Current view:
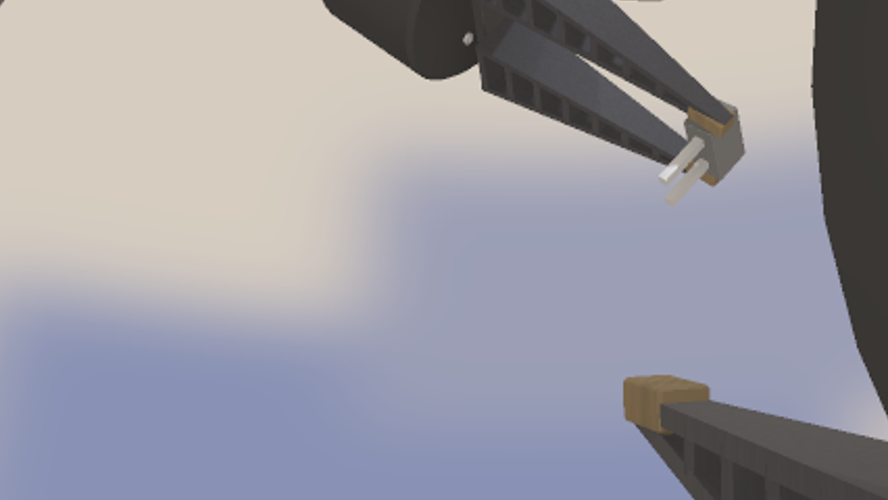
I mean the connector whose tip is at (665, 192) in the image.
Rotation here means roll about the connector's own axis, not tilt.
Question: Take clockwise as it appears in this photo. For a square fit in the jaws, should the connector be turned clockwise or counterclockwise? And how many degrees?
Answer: 15° clockwise
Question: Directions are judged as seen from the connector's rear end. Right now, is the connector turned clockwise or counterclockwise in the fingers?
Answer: Clockwise
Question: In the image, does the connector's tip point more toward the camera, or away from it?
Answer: Toward
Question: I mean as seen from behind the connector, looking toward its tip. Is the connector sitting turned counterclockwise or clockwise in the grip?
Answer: Clockwise
